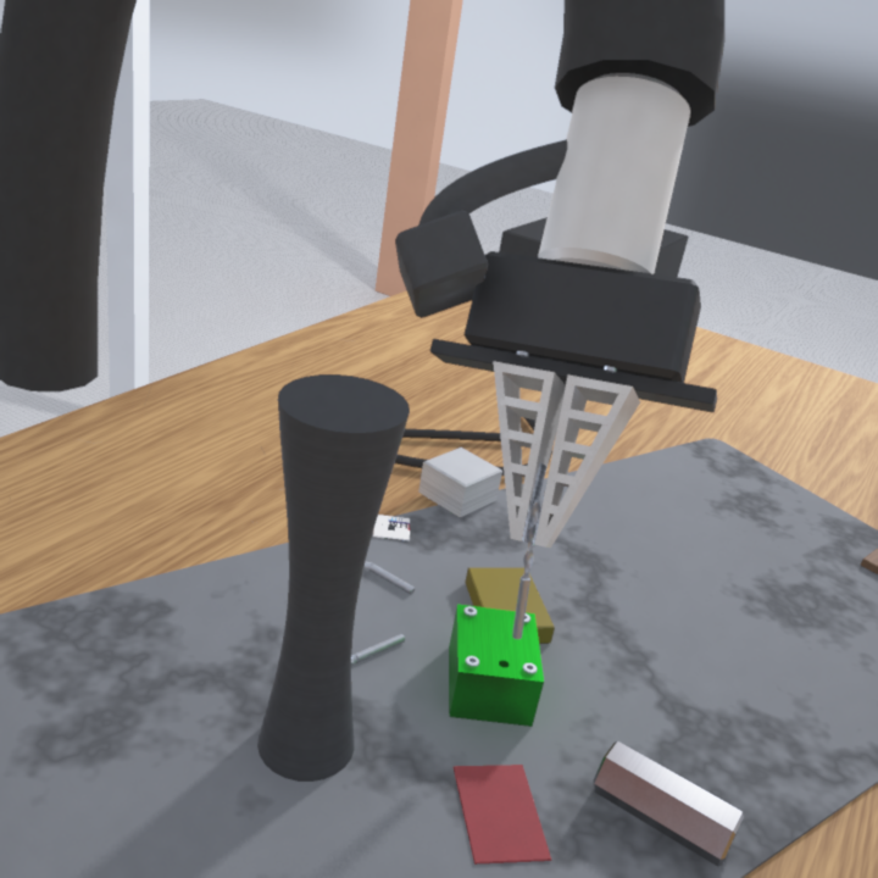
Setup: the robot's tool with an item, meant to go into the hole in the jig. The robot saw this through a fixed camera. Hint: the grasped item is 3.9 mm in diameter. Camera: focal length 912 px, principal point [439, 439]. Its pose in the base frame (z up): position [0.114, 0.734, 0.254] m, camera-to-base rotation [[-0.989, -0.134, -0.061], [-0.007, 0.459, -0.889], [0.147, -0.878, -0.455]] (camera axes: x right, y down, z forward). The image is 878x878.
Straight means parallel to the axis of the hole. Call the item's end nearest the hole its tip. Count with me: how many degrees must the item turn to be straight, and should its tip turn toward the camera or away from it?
11 degrees, away from the camera.
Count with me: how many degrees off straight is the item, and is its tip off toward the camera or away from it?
11 degrees, toward the camera.
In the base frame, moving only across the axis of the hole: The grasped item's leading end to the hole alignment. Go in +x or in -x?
+x
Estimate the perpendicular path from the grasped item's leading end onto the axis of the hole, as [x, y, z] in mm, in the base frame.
[2.9, 1.6, 0.0]
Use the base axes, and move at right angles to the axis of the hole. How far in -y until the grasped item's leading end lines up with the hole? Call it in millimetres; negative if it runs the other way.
-1.6
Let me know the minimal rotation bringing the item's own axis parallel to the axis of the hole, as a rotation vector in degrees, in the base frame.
[-11, -2, 0]
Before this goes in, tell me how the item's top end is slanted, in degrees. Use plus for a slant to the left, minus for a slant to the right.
+4°
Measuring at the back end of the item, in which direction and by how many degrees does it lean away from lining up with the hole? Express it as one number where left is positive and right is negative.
+4°
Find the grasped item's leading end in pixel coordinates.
[516, 637]
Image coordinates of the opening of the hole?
[503, 663]
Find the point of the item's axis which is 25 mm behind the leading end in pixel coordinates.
[525, 580]
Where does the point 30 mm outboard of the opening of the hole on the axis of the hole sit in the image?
[517, 604]
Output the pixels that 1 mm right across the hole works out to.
2.5
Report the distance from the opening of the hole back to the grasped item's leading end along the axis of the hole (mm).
12.6
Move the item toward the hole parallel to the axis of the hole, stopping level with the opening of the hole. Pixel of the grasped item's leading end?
[510, 662]
